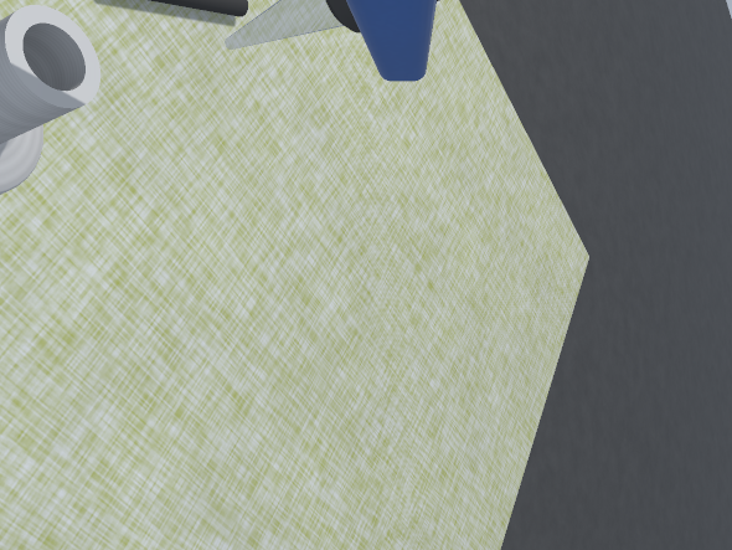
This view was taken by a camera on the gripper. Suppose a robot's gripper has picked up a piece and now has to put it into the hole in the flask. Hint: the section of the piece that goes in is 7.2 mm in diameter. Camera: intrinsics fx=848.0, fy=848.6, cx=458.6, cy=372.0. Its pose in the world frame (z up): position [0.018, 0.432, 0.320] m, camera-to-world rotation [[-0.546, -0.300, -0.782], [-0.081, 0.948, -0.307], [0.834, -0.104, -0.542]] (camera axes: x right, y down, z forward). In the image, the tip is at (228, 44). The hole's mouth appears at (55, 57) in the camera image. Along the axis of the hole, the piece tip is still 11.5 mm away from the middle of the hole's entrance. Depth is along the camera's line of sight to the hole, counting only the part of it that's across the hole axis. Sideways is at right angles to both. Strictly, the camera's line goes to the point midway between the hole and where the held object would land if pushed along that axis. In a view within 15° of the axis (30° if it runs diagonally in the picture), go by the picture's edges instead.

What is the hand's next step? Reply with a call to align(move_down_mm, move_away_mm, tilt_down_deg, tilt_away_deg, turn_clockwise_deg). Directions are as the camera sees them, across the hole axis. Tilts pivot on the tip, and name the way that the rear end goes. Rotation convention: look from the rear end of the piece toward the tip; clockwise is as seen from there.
align(-7.5, -17.1, -1, -5, 0)
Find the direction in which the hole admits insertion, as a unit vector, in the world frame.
[0.00, 0.00, -1.00]
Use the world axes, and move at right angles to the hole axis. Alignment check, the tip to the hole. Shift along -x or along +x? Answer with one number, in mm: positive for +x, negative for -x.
16.2
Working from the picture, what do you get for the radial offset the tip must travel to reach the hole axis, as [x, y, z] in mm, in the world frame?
[16.2, 9.4, 0.0]
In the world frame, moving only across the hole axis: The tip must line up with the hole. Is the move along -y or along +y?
+y
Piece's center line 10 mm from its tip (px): (285, 19)
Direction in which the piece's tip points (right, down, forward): [-0.87, 0.15, 0.47]
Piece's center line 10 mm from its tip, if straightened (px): (281, 20)
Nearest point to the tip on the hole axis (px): (111, 27)
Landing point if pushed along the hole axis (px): (173, 69)
